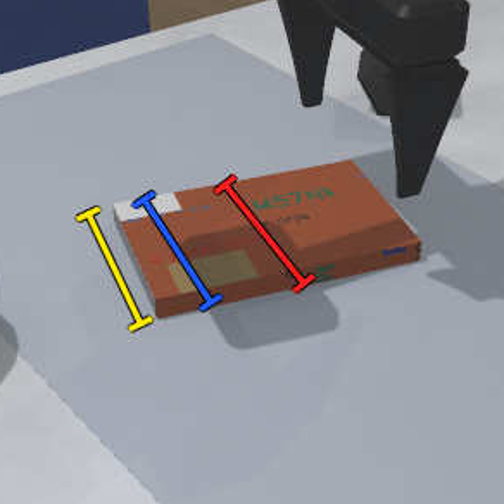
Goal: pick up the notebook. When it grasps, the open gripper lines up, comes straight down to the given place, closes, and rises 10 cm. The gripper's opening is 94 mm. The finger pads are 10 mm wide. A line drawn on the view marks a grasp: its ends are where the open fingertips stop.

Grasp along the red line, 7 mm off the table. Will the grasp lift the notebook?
Yes.
